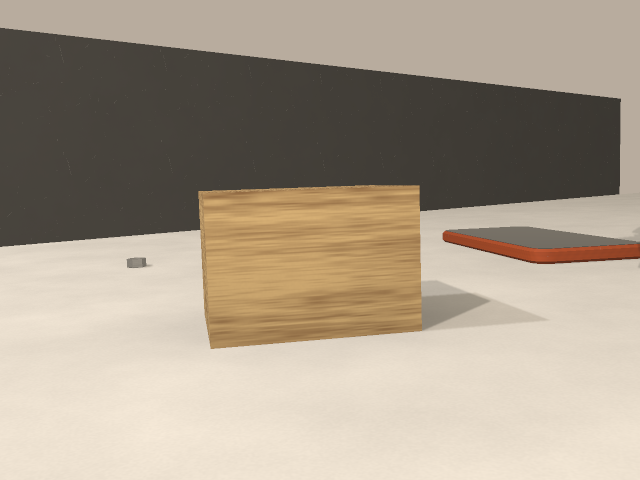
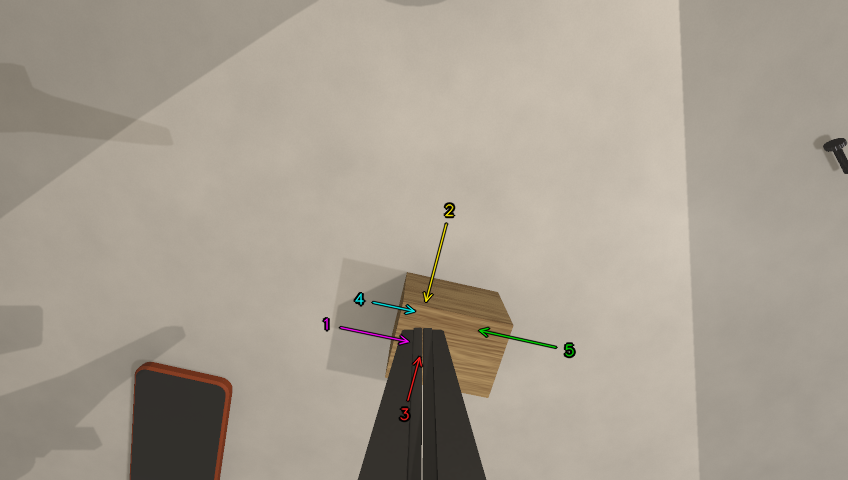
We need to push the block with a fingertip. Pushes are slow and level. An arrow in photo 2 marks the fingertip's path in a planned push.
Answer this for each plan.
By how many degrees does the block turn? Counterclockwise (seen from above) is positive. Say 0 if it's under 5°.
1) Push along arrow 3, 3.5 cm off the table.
-11
